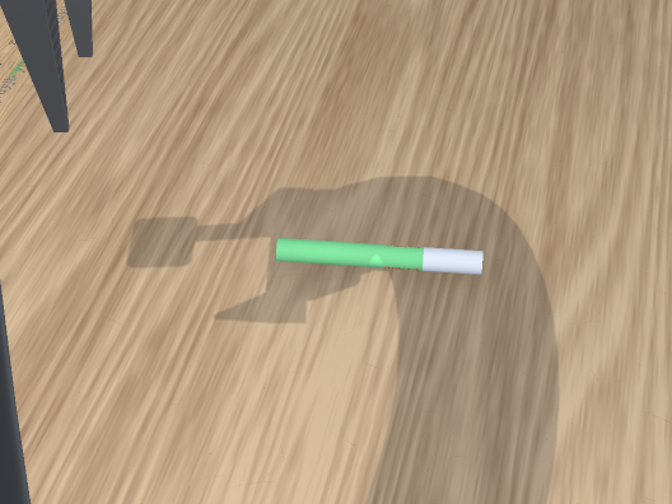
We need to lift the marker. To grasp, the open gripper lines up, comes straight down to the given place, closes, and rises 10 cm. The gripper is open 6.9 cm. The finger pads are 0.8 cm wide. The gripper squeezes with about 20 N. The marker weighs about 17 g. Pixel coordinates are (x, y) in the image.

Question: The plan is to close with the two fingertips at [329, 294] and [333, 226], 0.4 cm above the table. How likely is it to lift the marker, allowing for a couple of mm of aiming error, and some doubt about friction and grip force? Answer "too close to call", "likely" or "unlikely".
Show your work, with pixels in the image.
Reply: Way in: clear.
The fingers overlap it by 1.2 cm from their tips.
Width at the pads: 1.5 cm
Once gripped, the pads press on it head-on.
Weight: about 17 g
Center of mass: [379, 256], 3.3 cm horizontally from the middle of where it's gripped
The pads can hold that.
Answer: likely
